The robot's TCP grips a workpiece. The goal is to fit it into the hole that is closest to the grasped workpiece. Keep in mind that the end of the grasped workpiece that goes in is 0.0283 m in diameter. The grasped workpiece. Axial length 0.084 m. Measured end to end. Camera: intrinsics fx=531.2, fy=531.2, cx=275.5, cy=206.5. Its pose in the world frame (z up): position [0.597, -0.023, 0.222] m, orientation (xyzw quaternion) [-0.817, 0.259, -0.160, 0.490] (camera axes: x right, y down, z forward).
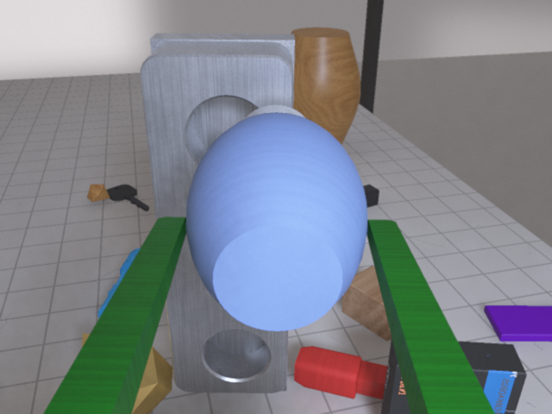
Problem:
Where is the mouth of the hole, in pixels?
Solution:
[228, 138]
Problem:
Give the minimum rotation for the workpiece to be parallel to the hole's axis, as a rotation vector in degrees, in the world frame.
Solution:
[-1, 0, -1]
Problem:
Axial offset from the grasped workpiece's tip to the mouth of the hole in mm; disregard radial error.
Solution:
3 mm
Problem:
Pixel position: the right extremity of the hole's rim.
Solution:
[268, 144]
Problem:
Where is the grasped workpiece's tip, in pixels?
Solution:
[275, 141]
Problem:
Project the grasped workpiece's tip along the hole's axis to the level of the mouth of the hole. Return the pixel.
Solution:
[275, 139]
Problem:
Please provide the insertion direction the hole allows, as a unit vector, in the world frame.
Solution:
[0.59, 0.81, 0.00]
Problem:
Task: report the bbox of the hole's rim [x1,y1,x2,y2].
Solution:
[186, 98, 269, 175]
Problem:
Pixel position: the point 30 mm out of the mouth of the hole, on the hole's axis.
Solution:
[219, 171]
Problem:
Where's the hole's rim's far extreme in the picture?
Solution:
[223, 175]
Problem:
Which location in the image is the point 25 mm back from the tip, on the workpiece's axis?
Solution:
[275, 170]
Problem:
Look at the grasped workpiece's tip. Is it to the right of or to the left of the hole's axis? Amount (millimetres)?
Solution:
17 mm right
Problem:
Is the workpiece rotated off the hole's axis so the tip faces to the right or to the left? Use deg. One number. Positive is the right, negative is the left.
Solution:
-1
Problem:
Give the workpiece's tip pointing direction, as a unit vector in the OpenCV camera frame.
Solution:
[-0.01, -0.48, 0.88]
